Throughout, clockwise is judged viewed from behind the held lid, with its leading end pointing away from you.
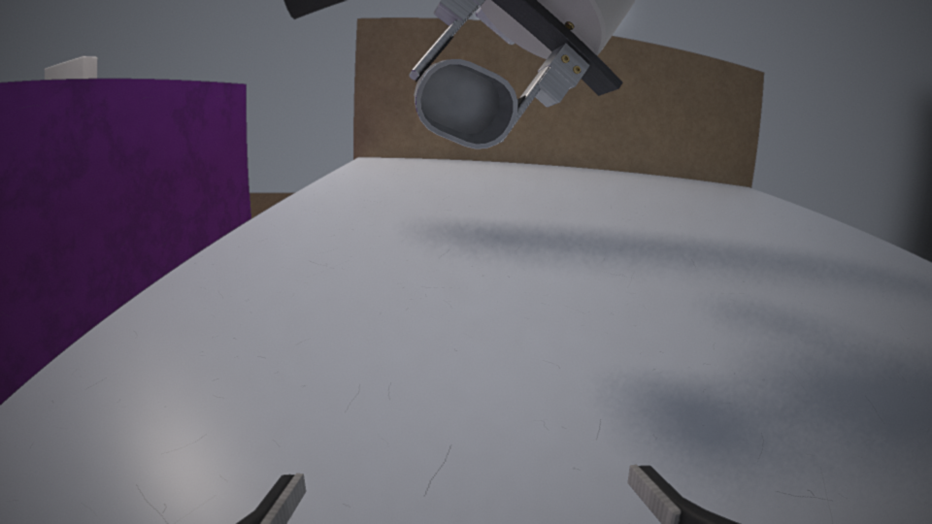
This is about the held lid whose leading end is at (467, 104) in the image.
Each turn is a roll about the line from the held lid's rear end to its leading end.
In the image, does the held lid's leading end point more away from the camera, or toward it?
toward
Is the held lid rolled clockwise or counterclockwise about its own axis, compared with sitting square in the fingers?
clockwise
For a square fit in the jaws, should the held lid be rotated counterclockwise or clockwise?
counterclockwise
